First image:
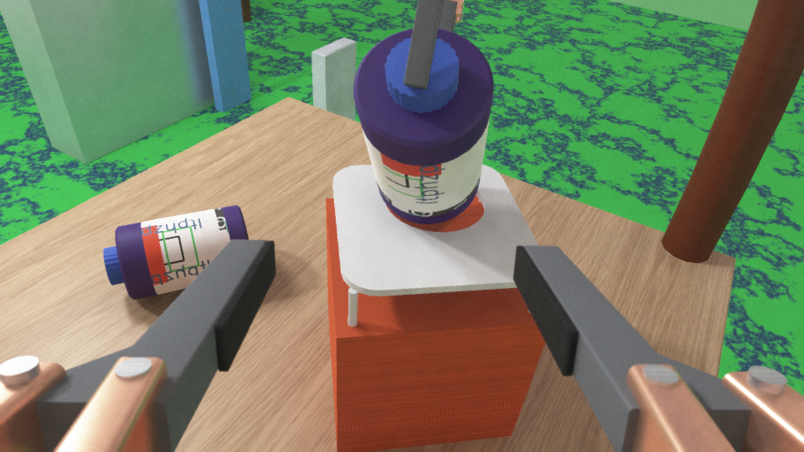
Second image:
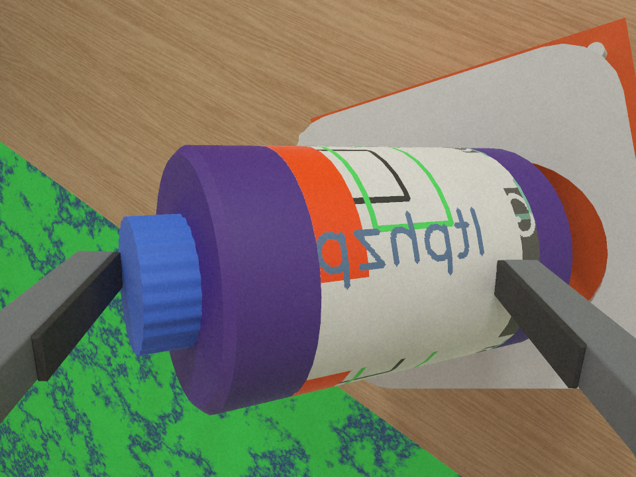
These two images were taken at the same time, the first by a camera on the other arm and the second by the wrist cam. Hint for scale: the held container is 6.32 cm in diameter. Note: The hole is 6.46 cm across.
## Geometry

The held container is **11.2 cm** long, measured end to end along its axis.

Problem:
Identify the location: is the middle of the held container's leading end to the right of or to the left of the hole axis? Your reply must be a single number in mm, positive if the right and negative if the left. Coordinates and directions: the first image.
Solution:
-6.1

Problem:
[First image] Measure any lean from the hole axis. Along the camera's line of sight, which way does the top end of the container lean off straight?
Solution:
Toward the camera

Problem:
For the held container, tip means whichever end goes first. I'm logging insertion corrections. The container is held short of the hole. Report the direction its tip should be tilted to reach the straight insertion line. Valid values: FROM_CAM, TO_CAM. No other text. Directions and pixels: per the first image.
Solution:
TO_CAM

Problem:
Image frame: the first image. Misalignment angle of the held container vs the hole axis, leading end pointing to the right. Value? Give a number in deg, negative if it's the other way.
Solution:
4

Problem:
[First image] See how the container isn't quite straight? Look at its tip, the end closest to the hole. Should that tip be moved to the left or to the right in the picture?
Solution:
Left

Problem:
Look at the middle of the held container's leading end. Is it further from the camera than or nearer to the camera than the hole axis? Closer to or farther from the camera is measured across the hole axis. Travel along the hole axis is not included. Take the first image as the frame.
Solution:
nearer

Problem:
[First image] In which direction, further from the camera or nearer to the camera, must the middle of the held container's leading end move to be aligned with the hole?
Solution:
further

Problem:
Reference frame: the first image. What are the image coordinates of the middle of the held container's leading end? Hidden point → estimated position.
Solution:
[428, 177]

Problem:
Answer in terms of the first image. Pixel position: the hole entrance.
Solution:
[435, 200]

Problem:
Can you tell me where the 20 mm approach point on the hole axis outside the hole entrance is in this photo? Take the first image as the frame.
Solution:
[438, 174]

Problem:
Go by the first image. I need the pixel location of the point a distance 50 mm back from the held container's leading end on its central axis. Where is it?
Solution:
[425, 137]

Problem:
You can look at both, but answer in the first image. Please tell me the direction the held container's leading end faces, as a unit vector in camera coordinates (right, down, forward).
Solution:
[0.07, 0.34, 0.94]

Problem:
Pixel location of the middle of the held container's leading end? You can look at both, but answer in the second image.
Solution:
[489, 246]

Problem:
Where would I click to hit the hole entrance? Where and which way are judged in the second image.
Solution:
[504, 251]

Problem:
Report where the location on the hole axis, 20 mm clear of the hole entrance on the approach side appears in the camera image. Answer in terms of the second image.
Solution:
[492, 266]

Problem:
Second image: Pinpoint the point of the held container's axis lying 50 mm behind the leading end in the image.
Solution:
[360, 260]

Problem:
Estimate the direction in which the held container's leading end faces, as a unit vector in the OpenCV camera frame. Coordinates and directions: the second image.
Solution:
[0.88, -0.07, 0.47]

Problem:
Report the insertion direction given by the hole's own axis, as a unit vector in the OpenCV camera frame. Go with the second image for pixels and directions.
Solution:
[0.49, -0.23, 0.84]

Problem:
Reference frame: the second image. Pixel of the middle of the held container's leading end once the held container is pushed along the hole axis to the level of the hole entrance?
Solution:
[500, 234]

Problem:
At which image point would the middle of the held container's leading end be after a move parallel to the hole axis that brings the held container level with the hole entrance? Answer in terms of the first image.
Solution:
[425, 200]

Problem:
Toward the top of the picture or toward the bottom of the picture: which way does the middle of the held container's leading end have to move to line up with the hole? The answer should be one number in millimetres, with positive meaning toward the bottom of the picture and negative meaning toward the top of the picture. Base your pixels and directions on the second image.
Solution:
6.1

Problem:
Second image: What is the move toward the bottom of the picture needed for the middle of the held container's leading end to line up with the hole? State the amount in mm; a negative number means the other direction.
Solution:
6.1
